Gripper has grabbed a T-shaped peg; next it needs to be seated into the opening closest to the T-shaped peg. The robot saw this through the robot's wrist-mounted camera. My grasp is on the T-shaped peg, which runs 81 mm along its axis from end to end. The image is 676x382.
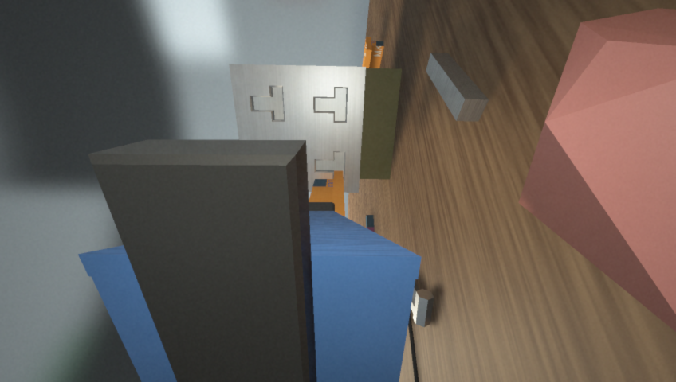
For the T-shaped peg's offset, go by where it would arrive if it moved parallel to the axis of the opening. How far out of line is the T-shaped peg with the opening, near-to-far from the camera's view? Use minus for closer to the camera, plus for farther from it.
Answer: +10 mm
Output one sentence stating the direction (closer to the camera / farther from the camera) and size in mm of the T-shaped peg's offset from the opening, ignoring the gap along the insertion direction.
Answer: The T-shaped peg is 10 mm farther from the camera.
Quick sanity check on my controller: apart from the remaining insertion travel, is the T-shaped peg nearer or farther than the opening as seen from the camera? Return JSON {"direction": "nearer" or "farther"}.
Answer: {"direction": "farther"}
